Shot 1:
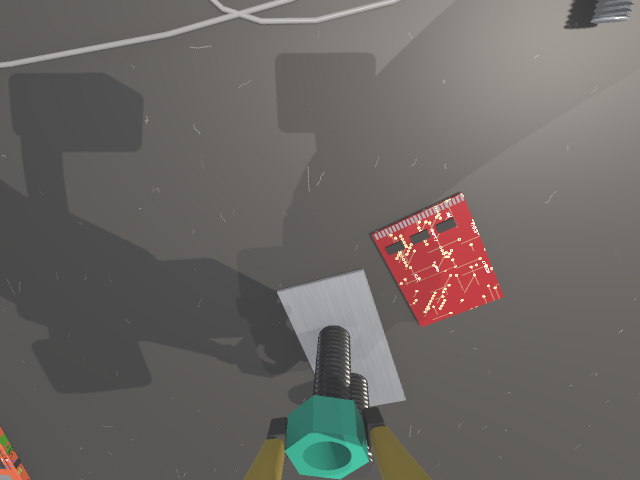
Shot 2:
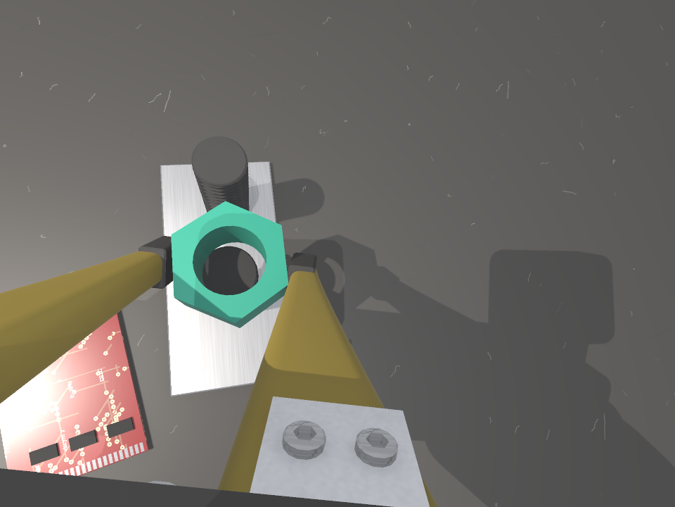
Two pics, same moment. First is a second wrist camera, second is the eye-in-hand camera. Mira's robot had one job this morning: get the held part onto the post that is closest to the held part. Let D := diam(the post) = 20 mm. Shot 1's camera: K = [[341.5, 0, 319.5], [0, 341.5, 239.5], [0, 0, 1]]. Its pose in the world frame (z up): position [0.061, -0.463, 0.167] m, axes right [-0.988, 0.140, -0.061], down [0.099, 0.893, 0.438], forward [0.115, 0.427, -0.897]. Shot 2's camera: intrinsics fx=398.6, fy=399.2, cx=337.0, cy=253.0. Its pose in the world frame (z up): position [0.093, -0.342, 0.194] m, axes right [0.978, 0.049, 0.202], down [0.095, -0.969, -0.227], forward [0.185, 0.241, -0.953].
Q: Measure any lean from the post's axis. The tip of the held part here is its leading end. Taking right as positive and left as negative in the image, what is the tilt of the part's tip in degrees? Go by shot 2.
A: 3°
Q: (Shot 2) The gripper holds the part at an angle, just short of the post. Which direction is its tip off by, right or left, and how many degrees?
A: Right, 3 degrees
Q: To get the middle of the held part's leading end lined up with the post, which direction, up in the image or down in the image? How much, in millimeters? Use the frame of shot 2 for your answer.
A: Down, 0.2 mm
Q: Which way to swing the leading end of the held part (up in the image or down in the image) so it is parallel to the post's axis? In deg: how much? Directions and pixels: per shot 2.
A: Up, 2 deg
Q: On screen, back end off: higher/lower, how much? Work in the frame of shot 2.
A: Higher, 2°
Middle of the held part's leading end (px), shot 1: (326, 419)
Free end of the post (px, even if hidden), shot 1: (331, 416)
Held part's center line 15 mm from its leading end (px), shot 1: (327, 451)
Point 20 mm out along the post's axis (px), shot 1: (329, 459)
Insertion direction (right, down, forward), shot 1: [0.06, -0.44, 0.90]
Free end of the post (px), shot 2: (228, 273)
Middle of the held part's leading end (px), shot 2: (235, 272)
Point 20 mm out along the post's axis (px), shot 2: (224, 261)
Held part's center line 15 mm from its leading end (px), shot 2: (230, 261)
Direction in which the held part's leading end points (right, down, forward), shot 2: [-0.16, 0.26, 0.95]
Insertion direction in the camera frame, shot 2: [-0.20, 0.23, 0.95]
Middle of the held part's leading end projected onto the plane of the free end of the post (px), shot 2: (235, 273)
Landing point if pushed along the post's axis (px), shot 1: (327, 417)
